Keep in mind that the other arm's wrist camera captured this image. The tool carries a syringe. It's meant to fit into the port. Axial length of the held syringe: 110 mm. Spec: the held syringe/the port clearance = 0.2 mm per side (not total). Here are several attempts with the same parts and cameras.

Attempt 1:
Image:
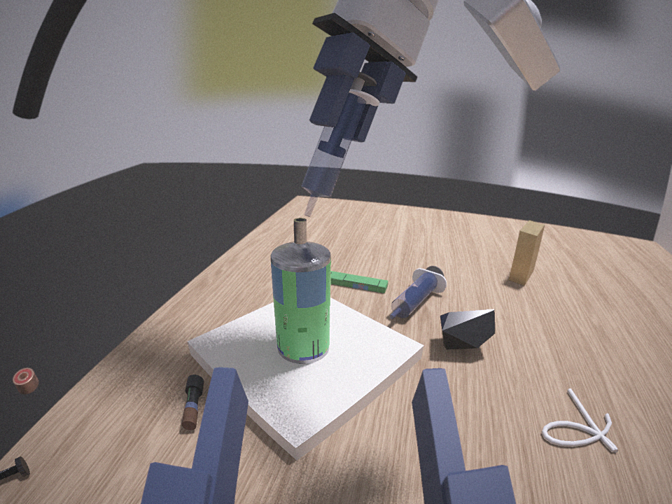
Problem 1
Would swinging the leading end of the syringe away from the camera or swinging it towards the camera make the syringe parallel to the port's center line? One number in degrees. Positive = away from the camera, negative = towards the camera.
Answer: 13
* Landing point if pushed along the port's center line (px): (307, 217)
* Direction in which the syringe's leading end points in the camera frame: [-0.35, 0.92, 0.16]

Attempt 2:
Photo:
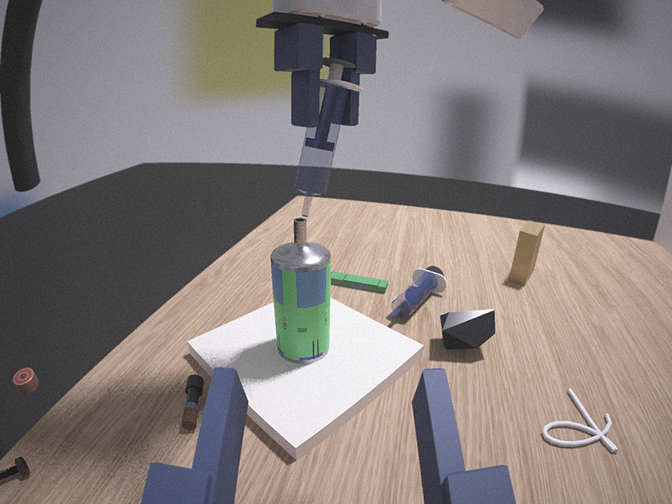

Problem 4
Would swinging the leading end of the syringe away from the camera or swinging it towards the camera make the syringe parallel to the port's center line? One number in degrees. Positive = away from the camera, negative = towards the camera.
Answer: 6
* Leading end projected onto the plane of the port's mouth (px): (304, 220)
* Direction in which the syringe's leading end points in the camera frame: [-0.21, 0.93, 0.29]
